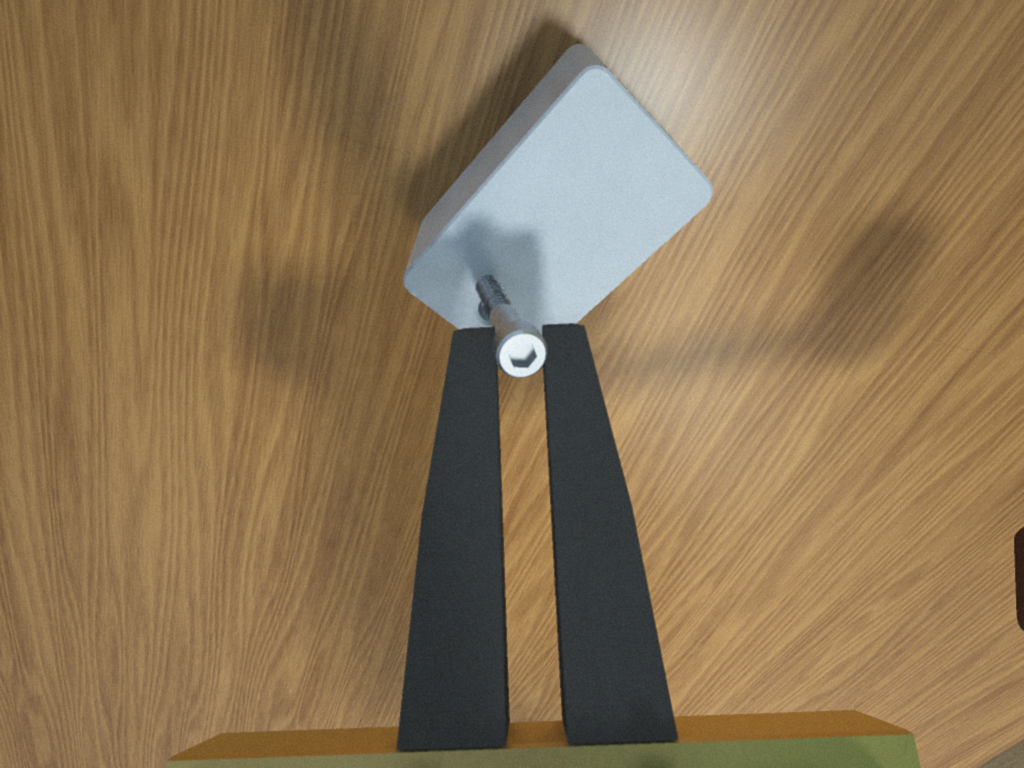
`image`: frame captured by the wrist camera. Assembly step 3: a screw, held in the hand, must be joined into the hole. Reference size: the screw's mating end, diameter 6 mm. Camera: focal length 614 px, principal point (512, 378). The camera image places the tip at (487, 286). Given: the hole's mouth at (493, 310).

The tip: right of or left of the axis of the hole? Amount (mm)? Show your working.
Tip at (487, 286), hole at (493, 310)
Gap along the axis ≈ 2.0 mm
Pushed straight in, it lands at (487, 282)
Its miss has a component of 6.9 px left
Scale that way ≈ 4.21 px/mm
Offset = 6.9 / 4.21 = 1.6 mm
=> left, 1.6 mm
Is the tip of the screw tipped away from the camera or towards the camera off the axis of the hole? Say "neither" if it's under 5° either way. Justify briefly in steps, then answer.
Tip at (487, 286)
30 mm back along its center line: (512, 334)
If it were straight, that would be at (482, 355)
The difference has a component of 20.4 px towards the camera
At about 4.49 px/mm, that's 20.4 / 4.49 = 4.5 mm
Its rear end leans asin(4.5 / 30) = 9° that way, so its tip points away from the camera
=> away
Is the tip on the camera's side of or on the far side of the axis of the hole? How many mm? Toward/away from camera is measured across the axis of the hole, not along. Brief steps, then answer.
Tip at (487, 286), hole at (493, 310)
Gap along the axis ≈ 2.0 mm
Pushed straight in, it lands at (487, 282)
Its miss has a component of 27.3 px towards the camera
Scale that way ≈ 3.78 px/mm
Offset = 27.3 / 3.78 = 7.2 mm
=> camera's side, 7.2 mm
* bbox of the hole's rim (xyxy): [477, 296, 508, 324]
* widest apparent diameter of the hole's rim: 31 px
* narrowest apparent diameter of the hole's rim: 27 px
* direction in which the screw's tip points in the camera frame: [-0.19, -0.44, 0.88]
